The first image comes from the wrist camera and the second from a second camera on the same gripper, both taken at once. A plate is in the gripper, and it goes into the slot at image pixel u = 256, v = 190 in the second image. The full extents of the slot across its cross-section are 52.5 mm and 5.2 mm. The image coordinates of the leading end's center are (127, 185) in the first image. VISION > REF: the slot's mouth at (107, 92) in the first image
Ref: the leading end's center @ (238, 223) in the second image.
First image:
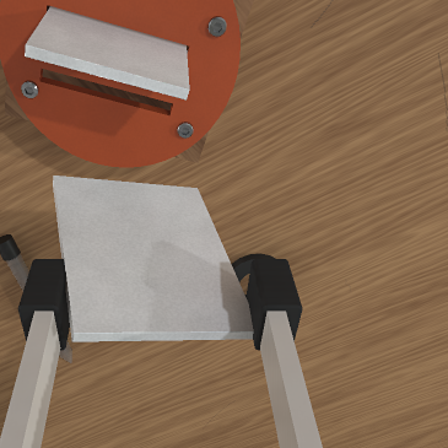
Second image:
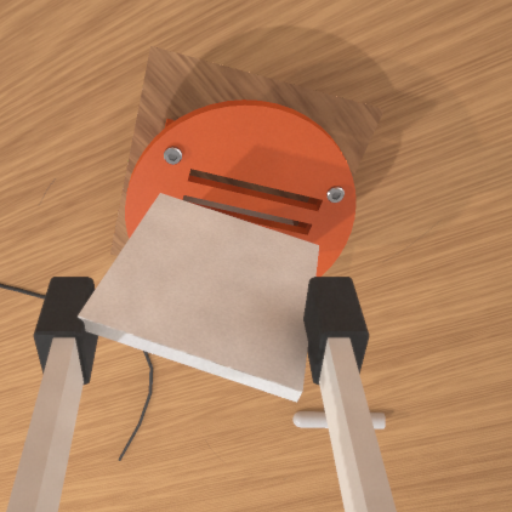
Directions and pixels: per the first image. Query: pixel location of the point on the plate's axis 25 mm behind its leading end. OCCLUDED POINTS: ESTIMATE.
(141, 232)
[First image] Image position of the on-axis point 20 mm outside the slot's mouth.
(102, 114)
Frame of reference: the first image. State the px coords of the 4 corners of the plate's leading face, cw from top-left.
(53, 174), (197, 187), (194, 195), (52, 183)
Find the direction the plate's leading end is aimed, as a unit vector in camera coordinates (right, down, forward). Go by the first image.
[-0.21, -0.73, 0.65]
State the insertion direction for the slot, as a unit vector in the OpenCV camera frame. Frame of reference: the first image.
[0.02, -0.69, 0.73]
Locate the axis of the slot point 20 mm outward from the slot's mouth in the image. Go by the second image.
(261, 217)
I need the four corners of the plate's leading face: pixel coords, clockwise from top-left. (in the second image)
(160, 192), (319, 245), (315, 254), (158, 202)
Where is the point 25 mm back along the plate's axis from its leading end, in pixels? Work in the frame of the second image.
(223, 263)
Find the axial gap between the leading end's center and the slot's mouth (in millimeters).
46.9
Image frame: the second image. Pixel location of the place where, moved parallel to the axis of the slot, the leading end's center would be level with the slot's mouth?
(230, 156)
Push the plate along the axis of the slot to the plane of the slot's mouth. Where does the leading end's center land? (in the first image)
(134, 126)
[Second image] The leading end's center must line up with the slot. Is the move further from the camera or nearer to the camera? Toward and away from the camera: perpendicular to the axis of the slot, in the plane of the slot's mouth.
Further
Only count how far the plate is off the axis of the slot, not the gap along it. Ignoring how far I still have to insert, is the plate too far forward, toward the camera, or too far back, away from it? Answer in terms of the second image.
It's too far forward.
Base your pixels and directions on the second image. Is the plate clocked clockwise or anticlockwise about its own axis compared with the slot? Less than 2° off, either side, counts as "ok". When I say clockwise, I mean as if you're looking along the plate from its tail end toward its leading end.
ok
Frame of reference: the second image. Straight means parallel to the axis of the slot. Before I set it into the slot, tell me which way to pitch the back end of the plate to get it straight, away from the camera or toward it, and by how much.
Away from the camera by 7°
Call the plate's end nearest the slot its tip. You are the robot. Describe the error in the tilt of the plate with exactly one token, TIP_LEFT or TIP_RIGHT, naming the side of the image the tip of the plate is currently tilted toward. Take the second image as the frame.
TIP_RIGHT
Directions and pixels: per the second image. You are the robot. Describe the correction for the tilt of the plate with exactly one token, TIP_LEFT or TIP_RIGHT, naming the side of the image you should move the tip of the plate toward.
TIP_LEFT
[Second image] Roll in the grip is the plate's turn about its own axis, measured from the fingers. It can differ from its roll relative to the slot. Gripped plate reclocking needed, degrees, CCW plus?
+14°
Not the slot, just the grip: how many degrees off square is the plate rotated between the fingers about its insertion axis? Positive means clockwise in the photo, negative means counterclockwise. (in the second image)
14°
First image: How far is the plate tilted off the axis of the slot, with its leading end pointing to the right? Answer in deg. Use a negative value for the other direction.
-14
